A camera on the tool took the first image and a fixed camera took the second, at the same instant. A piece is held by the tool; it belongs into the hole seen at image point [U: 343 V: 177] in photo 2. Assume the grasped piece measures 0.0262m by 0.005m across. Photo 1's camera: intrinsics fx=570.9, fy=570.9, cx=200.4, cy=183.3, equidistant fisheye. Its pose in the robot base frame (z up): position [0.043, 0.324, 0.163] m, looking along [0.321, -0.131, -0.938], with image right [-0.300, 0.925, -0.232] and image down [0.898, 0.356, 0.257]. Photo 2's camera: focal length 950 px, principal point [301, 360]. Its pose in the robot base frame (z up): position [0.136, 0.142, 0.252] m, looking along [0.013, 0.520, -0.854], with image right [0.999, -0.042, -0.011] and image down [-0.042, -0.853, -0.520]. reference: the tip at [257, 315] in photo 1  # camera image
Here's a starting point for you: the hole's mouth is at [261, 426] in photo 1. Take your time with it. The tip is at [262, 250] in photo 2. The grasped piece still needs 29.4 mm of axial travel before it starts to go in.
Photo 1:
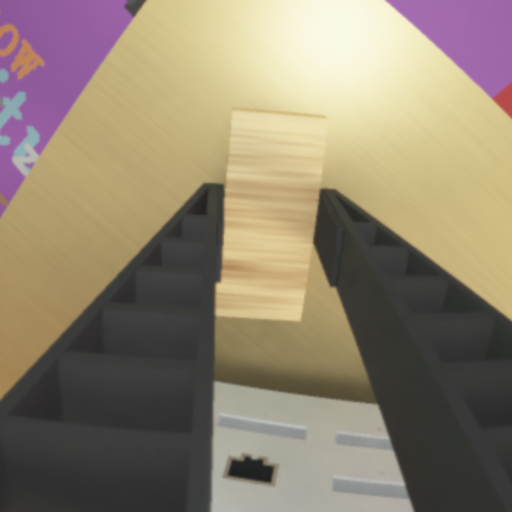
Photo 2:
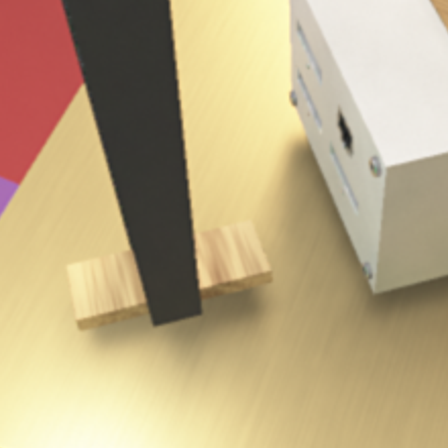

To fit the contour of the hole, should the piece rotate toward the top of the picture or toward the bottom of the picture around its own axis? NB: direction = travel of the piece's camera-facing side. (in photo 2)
down
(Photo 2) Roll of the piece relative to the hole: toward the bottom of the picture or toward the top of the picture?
up
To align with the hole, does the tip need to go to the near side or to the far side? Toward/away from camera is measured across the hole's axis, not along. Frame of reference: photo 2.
near side
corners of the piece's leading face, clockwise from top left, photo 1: [214, 308], [298, 313], [300, 321], [214, 315]
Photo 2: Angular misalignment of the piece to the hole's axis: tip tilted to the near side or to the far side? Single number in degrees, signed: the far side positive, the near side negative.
-1
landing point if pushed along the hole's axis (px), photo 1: [248, 391]
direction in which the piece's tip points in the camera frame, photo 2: [0.96, -0.26, 0.12]
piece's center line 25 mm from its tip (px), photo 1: [266, 238]
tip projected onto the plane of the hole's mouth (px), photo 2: [348, 228]
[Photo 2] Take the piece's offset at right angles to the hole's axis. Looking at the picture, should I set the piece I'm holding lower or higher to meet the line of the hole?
higher
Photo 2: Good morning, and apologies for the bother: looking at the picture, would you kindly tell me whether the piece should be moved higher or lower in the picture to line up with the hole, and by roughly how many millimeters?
Higher, by 16.0 mm
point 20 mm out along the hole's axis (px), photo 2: [282, 192]
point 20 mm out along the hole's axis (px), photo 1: [269, 374]
